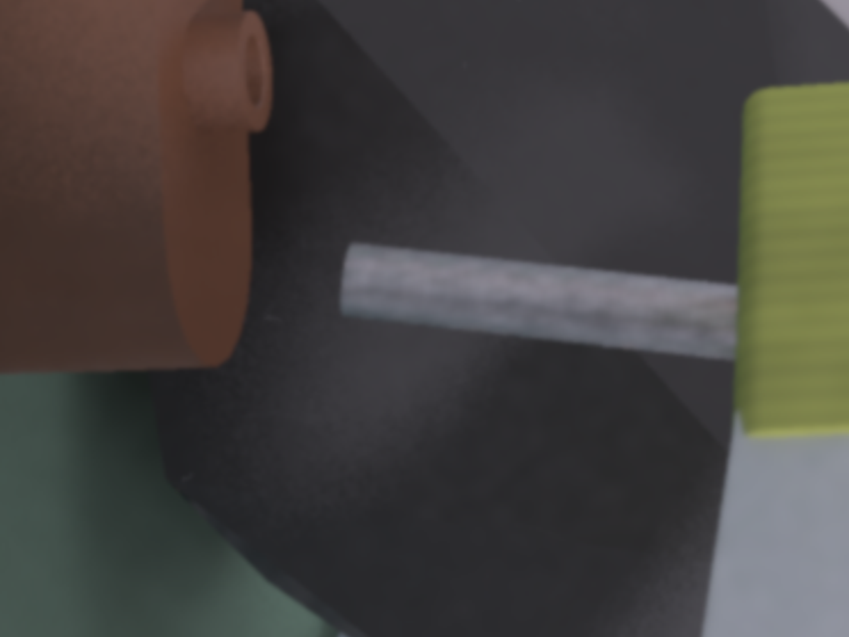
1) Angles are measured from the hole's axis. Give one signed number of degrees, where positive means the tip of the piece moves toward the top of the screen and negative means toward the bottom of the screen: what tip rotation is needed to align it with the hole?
-9

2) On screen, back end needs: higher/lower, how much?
Higher, 9°

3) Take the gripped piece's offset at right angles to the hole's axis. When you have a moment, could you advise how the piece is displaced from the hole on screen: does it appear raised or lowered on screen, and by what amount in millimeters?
Lowered, 13.2 mm

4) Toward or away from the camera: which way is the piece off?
Toward the camera

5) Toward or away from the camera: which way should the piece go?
Away from the camera

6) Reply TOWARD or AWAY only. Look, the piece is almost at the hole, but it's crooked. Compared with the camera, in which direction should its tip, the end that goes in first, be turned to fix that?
AWAY

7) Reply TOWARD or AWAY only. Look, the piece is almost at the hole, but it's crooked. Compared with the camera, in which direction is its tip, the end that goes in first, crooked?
TOWARD
